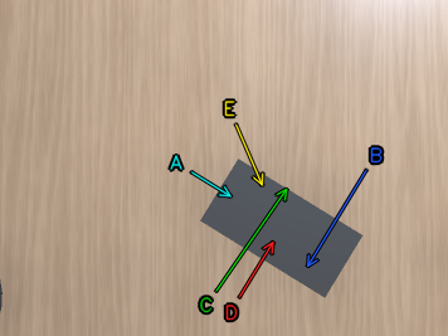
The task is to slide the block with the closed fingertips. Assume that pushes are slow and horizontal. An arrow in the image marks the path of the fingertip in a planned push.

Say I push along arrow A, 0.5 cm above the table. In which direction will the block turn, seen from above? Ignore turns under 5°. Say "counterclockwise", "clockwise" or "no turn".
no turn
